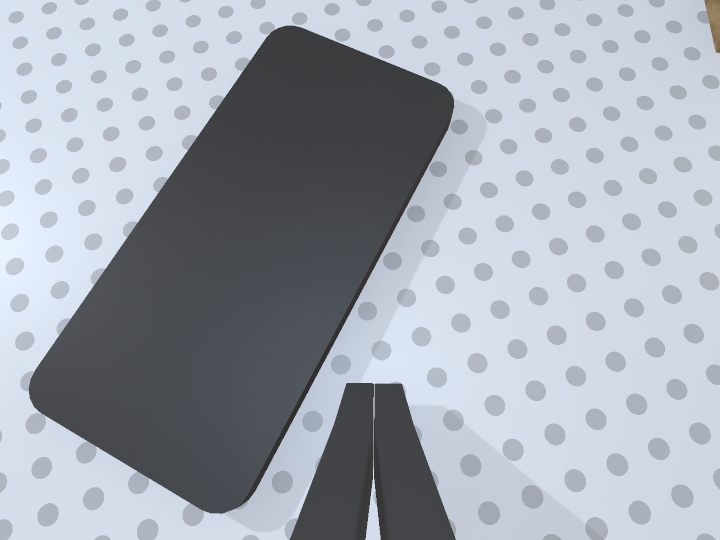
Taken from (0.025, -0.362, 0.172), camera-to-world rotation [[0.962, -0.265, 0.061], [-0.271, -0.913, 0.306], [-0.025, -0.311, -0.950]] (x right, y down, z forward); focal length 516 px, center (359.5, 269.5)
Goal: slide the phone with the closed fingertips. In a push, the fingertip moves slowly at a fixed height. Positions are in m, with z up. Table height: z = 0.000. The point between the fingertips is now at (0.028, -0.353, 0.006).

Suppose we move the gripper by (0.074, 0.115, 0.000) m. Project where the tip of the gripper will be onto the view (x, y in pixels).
(474, 60)

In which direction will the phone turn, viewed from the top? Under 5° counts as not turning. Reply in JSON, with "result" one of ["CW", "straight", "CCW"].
{"result": "straight"}
